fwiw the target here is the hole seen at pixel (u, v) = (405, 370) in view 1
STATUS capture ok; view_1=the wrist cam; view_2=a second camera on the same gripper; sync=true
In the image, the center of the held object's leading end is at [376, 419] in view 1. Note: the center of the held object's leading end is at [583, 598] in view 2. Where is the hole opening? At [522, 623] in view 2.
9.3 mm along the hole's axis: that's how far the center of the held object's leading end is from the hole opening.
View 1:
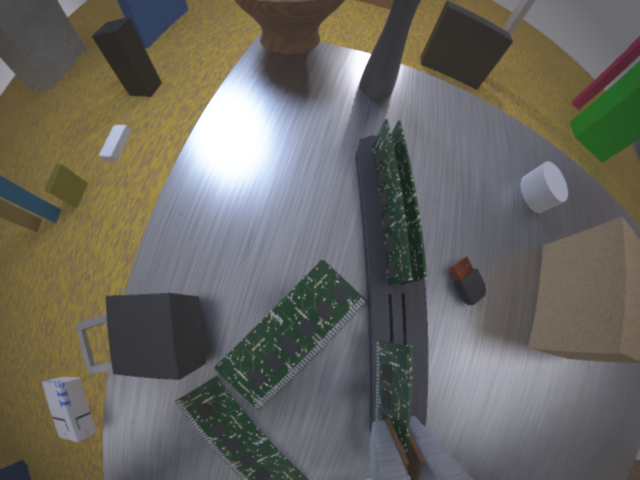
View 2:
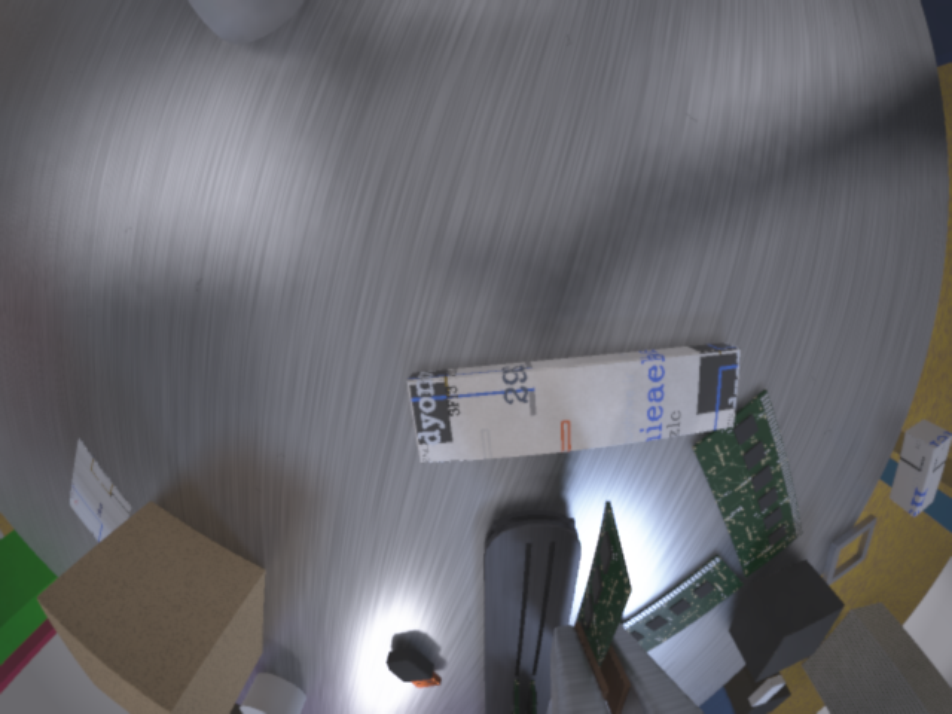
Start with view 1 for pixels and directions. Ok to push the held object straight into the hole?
Not yet. Swing the held object's tail end 5° to the left and 2° toward the bottom of the picture, pivoting on its leading end. Move the held object 0.0201 m to the right and 0.0257 m toward the top of the picture. Then slide it straight in.
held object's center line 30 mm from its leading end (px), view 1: [400, 439]
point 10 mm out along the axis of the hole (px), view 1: [412, 373]
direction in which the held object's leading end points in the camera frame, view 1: [-0.15, 0.27, 0.95]
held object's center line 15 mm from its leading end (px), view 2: [586, 630]
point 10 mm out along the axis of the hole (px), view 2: [523, 641]
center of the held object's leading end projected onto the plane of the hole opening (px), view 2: [579, 581]
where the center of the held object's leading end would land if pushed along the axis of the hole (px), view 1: [372, 413]
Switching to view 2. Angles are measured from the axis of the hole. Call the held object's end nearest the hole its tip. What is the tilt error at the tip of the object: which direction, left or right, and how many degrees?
Right, 6°
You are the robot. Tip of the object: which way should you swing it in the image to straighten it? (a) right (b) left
b
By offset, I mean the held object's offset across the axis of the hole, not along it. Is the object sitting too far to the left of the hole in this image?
No
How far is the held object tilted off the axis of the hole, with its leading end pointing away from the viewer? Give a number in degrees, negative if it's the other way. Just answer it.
-1
